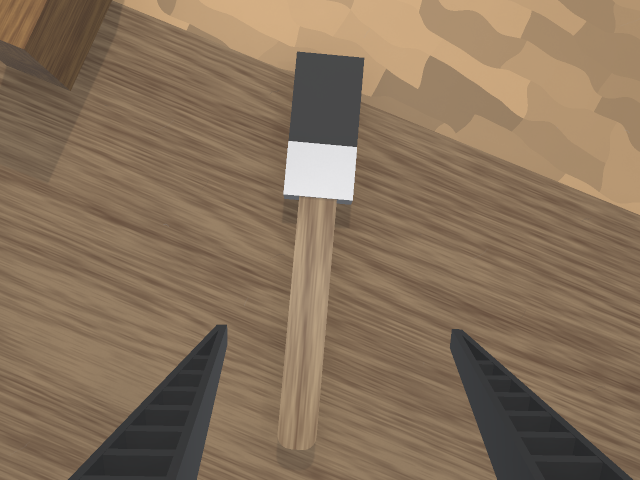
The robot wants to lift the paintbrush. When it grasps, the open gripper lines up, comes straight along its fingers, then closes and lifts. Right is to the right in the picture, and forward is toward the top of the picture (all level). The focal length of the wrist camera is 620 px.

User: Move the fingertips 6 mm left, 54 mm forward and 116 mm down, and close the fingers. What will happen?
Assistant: It's held firmly, and lifts cleanly.
